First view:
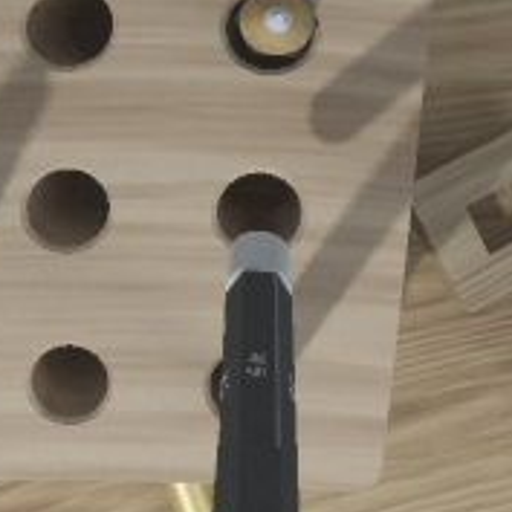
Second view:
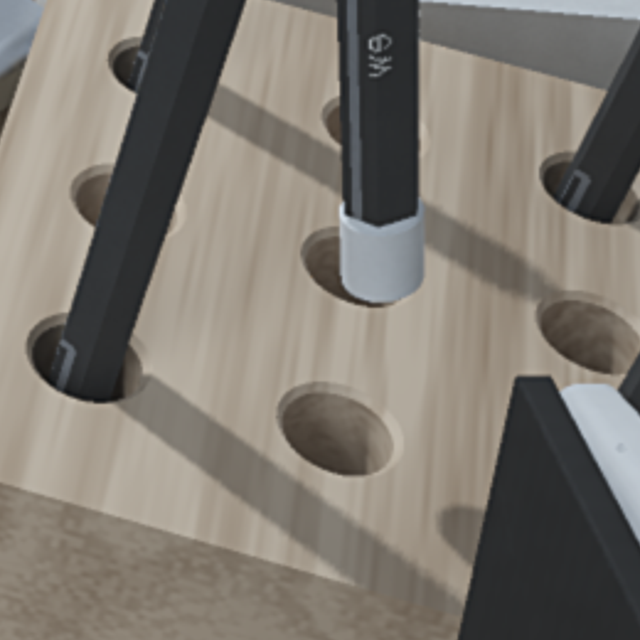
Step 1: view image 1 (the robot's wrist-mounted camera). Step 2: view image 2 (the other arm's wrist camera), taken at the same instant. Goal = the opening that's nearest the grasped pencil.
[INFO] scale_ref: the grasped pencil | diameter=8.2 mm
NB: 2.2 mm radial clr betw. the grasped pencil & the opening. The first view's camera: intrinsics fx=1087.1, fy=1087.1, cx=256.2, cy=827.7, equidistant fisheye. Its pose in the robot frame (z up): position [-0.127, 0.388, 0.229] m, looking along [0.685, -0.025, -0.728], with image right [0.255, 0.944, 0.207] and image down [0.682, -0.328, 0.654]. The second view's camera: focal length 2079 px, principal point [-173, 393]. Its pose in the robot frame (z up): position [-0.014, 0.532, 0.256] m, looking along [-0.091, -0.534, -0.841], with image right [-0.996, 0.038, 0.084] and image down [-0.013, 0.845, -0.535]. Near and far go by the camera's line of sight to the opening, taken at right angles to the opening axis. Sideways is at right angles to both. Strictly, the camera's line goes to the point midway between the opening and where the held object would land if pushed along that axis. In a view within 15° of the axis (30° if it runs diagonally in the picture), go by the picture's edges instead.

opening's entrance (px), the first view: [259, 213]
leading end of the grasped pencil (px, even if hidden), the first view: [258, 253]
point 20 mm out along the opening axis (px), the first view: [259, 235]
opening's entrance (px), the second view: [340, 428]
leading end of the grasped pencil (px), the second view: [382, 283]
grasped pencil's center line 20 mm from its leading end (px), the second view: [380, 125]
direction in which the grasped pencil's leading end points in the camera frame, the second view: [0.19, 0.73, 0.65]
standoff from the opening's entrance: 21 mm
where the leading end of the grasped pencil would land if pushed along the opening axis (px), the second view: [319, 422]
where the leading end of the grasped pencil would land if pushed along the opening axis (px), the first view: [258, 227]
